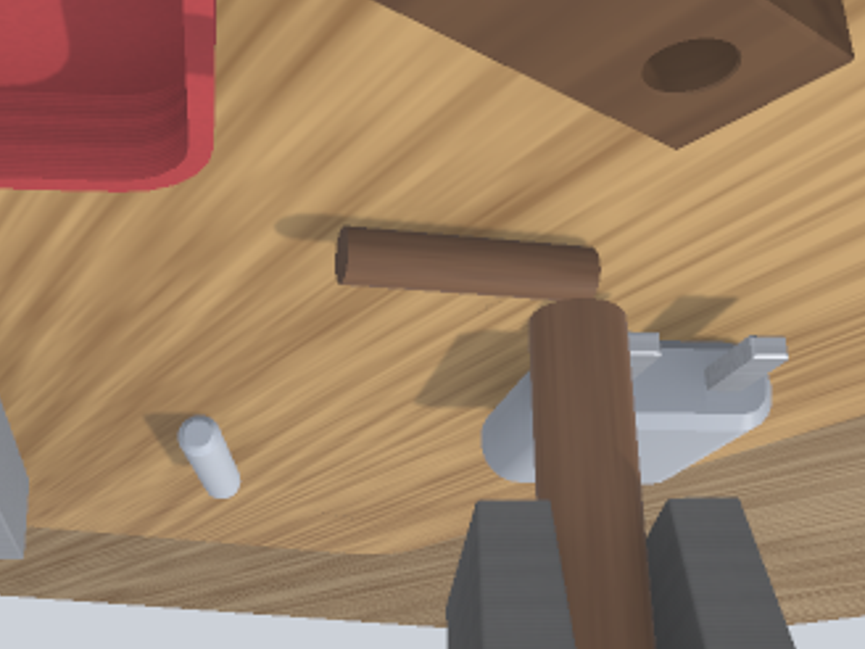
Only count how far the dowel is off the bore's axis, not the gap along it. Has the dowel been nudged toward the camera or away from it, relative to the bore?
Toward it
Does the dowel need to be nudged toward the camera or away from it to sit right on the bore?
Away from it
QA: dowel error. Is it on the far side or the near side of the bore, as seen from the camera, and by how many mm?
Near side, 4.0 mm
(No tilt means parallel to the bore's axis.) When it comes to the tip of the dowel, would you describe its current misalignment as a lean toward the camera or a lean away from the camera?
Away
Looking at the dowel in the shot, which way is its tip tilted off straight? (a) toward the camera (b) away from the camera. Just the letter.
b
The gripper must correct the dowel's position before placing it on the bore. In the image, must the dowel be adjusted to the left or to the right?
To the right
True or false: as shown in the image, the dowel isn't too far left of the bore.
False
